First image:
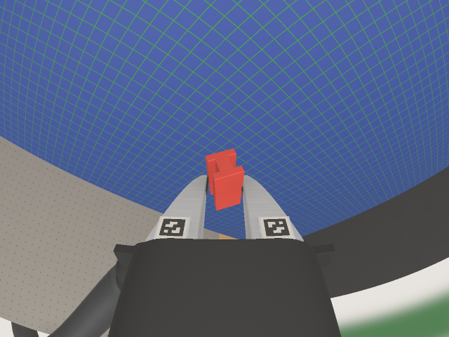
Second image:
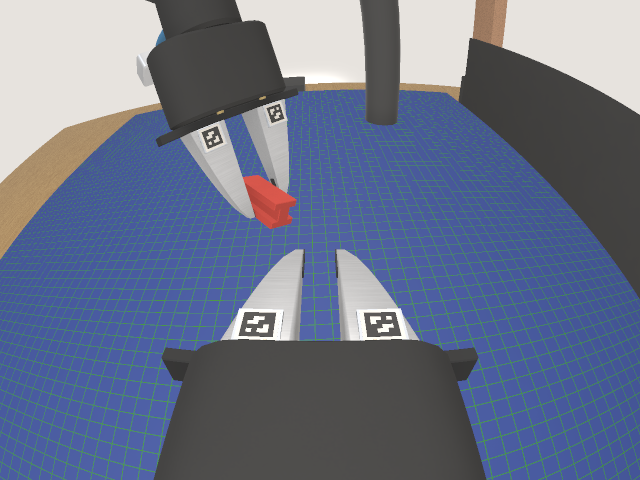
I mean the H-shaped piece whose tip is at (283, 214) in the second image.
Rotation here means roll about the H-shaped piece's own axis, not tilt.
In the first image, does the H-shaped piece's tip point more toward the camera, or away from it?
away
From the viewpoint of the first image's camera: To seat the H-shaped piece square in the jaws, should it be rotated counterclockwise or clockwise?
clockwise
